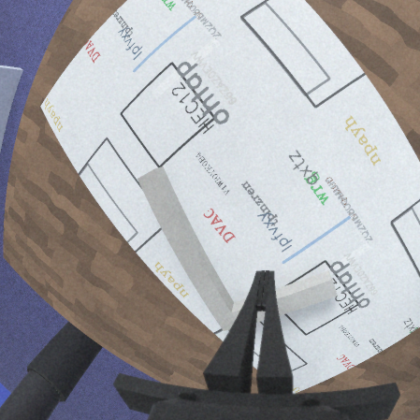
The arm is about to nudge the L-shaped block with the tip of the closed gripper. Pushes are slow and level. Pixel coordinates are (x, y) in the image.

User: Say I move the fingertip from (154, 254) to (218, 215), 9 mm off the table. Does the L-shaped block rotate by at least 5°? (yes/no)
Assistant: yes
